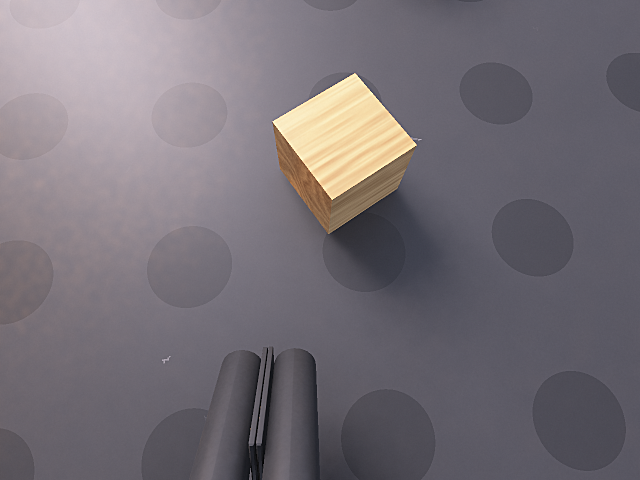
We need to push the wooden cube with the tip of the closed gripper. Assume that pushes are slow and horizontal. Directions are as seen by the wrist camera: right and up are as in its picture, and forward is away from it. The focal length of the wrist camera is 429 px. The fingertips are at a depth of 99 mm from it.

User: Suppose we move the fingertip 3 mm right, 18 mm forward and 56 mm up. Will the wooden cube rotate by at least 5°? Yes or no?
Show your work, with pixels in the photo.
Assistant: The push goes from (269, 364) to (287, 137).
In the photo, it goes mostly up.
The center of mass is at (340, 158). Projected to the push's height, it's at (341, 152).
The push's line passes left of the center of mass.
Pushing up, left of the center of mass, turns it clockwise.
Answer: Yes

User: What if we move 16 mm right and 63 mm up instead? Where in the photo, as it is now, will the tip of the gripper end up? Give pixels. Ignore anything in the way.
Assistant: (340, 88)
